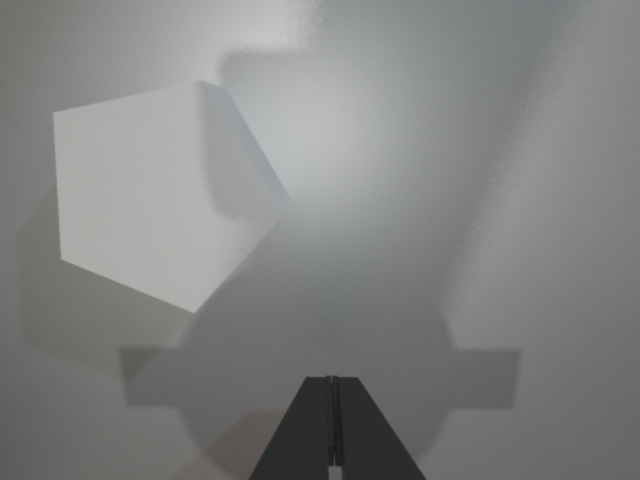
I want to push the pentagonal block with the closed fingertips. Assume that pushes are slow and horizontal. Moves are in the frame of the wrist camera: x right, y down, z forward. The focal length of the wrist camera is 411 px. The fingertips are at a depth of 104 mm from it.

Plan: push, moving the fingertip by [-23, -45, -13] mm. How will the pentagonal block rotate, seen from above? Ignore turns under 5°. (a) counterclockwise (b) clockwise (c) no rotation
a

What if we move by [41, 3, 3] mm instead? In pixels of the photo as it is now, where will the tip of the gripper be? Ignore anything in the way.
[489, 393]
